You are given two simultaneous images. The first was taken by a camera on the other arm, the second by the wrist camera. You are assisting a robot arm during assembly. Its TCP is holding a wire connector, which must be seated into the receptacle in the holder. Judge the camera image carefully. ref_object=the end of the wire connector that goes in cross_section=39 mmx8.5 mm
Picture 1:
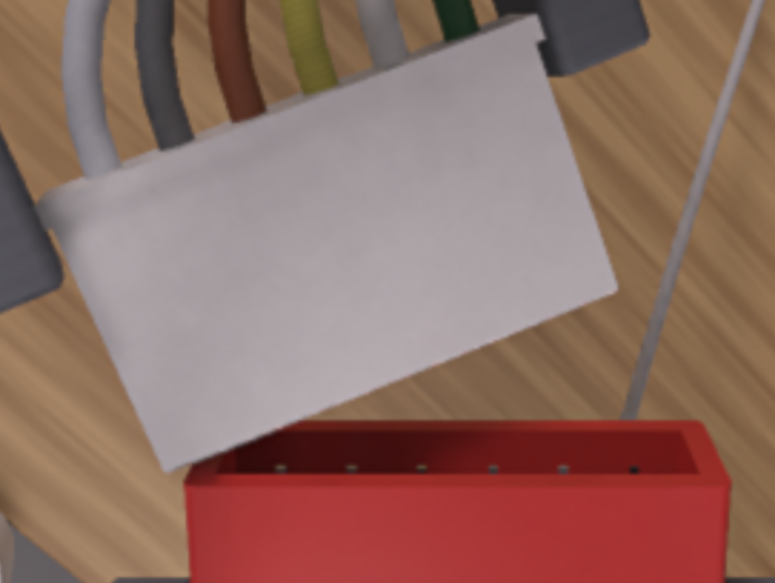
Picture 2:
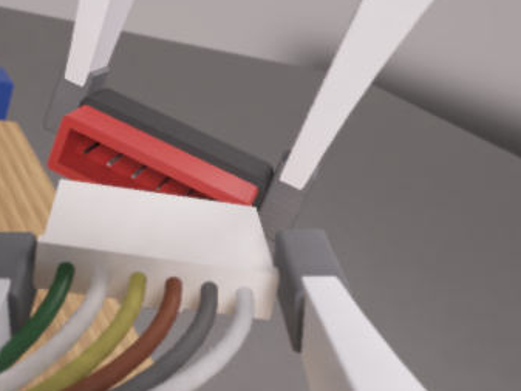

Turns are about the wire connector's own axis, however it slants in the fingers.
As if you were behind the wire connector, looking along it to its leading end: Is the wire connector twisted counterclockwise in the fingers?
No
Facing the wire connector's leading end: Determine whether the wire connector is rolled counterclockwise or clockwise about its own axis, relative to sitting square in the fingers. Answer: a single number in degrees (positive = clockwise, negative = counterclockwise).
-9.6
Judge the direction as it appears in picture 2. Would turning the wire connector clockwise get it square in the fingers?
No
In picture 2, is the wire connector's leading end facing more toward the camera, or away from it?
Away
